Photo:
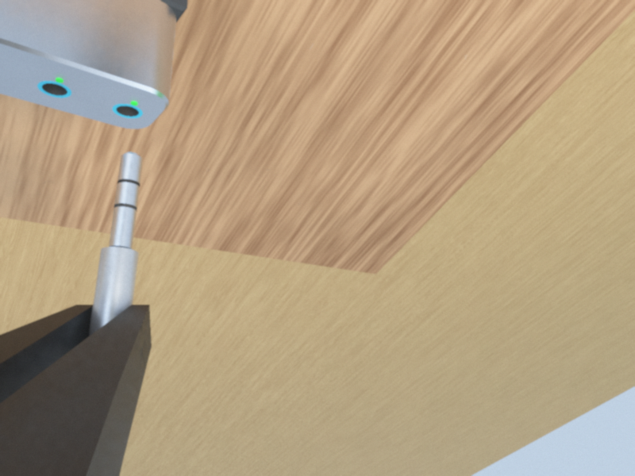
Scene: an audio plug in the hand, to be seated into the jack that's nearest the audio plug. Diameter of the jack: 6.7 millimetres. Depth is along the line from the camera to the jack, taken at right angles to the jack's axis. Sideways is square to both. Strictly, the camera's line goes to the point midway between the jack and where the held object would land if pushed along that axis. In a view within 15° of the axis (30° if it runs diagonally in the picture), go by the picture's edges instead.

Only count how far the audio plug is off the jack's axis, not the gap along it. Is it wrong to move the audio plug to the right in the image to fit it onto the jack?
Yes
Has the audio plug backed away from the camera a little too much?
No
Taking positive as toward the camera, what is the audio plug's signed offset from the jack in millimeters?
+1.1 mm
